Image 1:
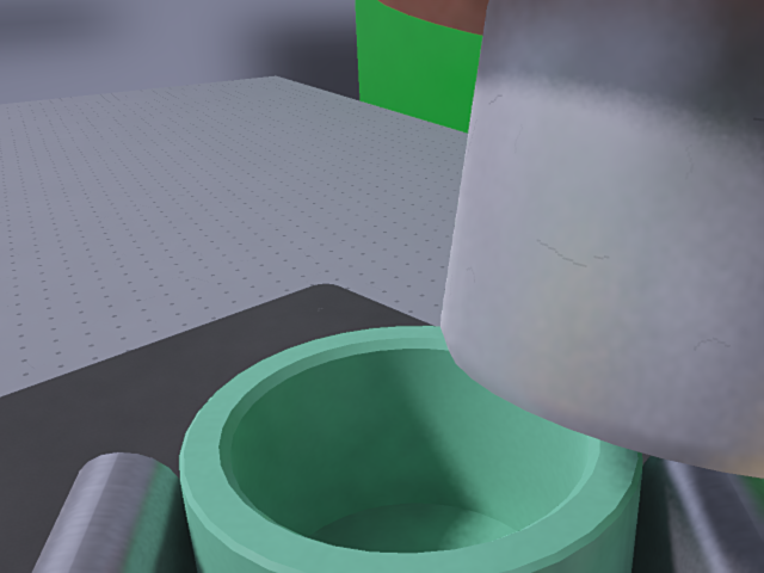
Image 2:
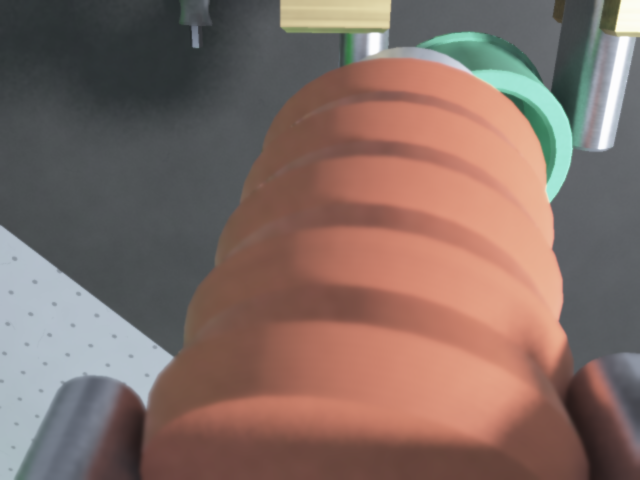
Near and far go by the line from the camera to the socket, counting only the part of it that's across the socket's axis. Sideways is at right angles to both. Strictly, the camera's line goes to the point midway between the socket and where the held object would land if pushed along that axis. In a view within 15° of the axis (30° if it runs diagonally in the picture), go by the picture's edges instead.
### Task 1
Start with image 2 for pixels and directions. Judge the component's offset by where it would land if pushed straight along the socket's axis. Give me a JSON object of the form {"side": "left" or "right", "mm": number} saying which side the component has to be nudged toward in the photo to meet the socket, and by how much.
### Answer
{"side": "right", "mm": 8.9}
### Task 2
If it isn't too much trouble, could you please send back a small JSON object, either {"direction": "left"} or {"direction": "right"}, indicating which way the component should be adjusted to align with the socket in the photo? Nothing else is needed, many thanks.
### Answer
{"direction": "right"}
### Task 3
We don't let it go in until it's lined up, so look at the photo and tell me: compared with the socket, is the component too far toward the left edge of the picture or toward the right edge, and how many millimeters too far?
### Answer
Toward the left edge, 8.9 mm
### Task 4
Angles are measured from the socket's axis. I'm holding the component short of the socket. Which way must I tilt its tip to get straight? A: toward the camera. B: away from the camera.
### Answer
B
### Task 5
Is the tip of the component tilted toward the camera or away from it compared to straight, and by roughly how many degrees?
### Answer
Toward the camera, 4.5°
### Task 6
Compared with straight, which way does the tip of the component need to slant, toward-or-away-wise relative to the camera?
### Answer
Away from the camera
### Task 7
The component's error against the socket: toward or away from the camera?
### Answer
Toward
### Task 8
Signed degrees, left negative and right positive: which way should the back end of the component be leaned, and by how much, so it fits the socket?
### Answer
+13.2°
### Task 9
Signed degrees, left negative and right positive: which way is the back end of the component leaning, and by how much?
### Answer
-13.2°
